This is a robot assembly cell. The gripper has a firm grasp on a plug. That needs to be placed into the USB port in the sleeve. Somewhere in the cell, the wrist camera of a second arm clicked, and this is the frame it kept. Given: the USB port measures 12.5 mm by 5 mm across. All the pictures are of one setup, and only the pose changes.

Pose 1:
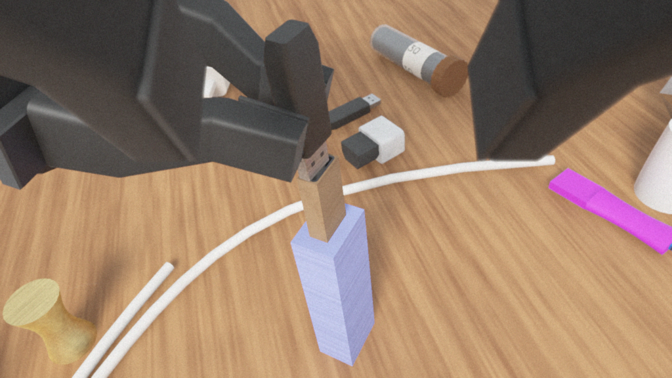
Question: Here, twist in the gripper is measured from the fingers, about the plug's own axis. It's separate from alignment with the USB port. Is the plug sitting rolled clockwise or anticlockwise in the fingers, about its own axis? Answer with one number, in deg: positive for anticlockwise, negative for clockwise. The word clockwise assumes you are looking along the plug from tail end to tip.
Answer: -18
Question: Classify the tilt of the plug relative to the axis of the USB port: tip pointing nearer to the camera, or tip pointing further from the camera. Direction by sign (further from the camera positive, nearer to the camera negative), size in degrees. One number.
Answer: 2
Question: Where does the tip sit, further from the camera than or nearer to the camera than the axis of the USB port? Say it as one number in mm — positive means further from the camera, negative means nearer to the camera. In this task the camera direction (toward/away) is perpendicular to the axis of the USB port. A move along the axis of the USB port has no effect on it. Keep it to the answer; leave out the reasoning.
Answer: -1.0
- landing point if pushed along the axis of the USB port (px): [314, 169]
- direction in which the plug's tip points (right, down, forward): [0.11, 0.69, 0.72]

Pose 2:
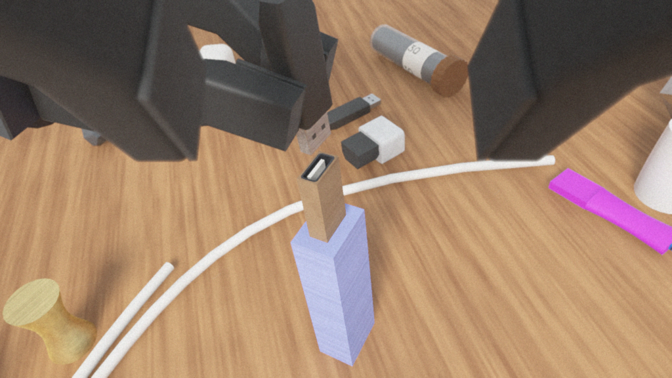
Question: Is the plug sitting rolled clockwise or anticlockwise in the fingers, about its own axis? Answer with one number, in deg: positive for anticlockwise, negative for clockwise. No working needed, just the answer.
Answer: -14
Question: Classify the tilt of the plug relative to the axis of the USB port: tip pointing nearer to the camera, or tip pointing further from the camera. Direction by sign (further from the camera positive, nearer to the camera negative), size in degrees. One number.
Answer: 1
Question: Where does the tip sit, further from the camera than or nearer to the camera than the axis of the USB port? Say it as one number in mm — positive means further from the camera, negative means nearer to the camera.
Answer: 1.9
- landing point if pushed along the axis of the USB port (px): [319, 163]
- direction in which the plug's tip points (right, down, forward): [0.14, 0.69, 0.71]

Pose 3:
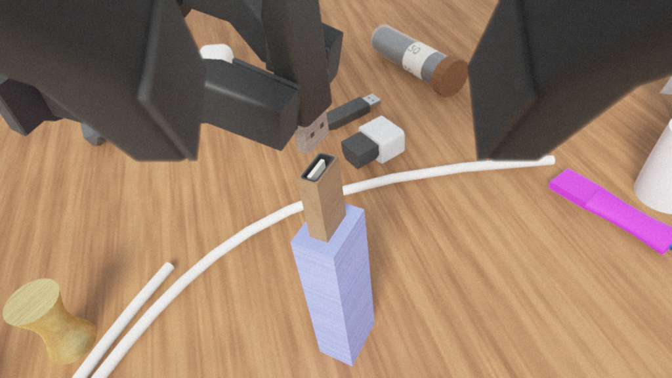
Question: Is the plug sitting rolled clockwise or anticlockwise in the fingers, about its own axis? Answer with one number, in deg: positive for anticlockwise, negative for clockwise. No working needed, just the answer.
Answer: -7
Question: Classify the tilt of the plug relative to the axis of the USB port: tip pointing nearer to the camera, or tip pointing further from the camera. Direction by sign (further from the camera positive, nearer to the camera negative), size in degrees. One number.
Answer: 0
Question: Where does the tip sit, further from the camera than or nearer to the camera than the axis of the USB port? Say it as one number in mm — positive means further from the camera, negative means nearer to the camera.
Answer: -0.1
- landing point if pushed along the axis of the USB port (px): [318, 167]
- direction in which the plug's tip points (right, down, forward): [0.10, 0.71, 0.69]

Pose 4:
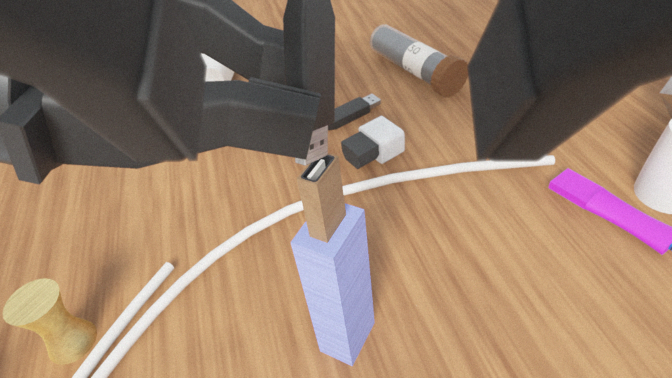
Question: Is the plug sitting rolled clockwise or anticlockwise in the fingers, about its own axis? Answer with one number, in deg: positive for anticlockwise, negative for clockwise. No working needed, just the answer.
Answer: -32
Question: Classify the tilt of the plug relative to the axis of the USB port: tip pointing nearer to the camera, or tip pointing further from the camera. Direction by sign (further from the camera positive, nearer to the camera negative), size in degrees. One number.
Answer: -18
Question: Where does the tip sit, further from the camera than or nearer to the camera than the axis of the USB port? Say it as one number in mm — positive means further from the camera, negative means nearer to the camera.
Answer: -0.1
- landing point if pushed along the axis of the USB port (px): [313, 168]
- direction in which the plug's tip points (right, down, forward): [-0.01, 0.90, 0.43]

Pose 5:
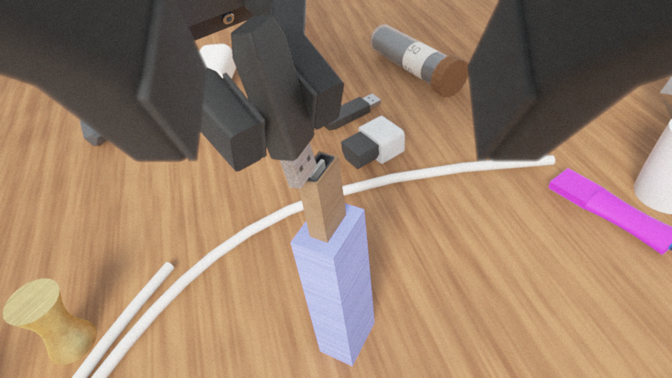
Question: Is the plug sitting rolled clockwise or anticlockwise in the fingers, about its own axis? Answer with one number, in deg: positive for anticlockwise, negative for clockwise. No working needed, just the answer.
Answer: 30
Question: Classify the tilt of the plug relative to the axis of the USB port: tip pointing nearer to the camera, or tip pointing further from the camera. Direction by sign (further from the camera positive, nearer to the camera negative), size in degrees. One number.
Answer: -7
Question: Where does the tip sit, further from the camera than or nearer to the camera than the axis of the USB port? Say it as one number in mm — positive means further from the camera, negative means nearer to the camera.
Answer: -7.5
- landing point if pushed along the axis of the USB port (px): [305, 184]
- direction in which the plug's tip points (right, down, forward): [0.22, 0.77, 0.60]

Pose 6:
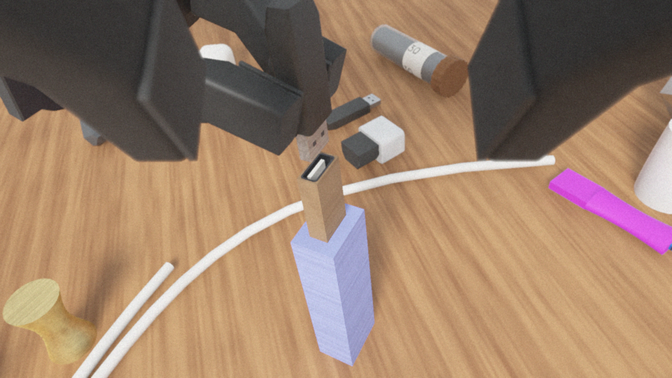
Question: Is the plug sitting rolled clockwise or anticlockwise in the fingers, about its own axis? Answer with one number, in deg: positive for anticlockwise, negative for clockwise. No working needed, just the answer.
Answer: 0
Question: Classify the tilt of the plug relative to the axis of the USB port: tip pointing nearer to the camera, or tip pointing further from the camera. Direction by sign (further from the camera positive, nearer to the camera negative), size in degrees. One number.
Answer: 0
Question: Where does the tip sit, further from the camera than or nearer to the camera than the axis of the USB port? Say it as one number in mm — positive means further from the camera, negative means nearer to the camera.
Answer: 0.0
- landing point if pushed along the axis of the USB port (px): [317, 167]
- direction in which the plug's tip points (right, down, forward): [0.10, 0.71, 0.69]

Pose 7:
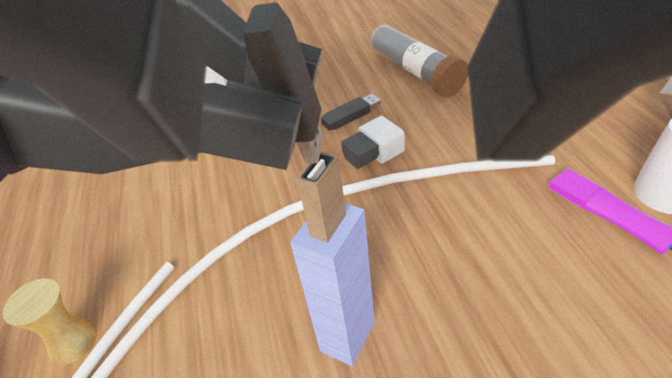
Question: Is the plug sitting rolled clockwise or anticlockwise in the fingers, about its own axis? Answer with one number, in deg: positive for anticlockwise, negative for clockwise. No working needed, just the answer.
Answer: 0
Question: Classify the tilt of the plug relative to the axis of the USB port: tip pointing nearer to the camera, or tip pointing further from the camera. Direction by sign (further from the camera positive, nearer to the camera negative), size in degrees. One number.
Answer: 8
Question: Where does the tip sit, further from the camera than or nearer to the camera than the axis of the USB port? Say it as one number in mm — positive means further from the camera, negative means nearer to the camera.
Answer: 0.2
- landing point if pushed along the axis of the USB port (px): [317, 166]
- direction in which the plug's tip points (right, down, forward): [0.22, 0.58, 0.78]

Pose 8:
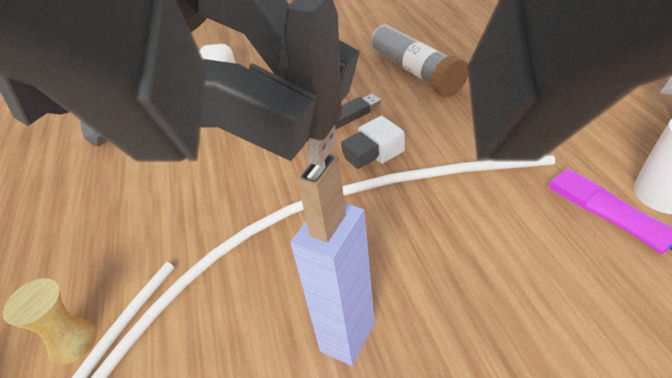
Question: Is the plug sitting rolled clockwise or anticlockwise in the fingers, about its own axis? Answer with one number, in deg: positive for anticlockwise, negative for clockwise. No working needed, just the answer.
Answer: 3
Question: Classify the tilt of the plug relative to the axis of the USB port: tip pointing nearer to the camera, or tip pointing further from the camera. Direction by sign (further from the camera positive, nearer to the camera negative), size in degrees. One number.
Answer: 2
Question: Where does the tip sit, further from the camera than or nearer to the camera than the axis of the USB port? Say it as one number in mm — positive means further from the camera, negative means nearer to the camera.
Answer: -3.5
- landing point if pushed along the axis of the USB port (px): [325, 172]
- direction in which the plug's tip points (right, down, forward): [0.04, 0.69, 0.72]
